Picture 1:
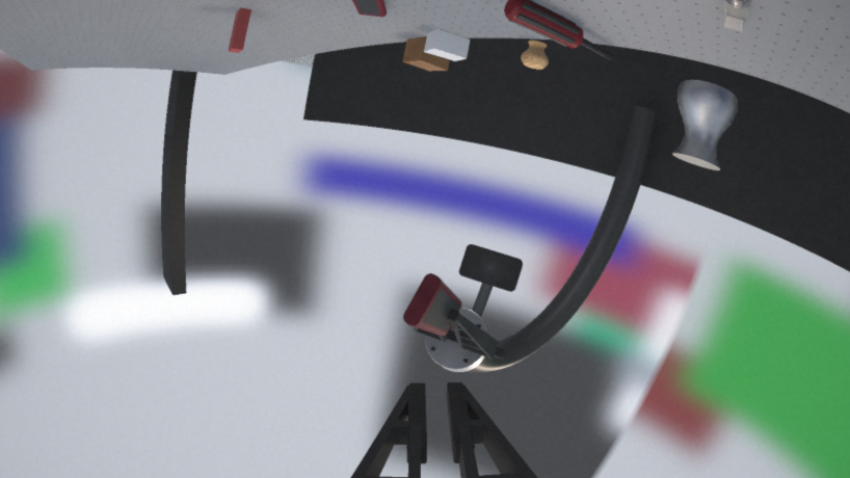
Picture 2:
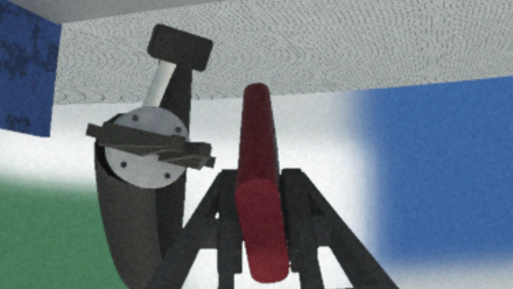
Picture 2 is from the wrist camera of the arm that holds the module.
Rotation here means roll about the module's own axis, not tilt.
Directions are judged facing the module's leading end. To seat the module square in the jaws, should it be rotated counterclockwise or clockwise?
counterclockwise
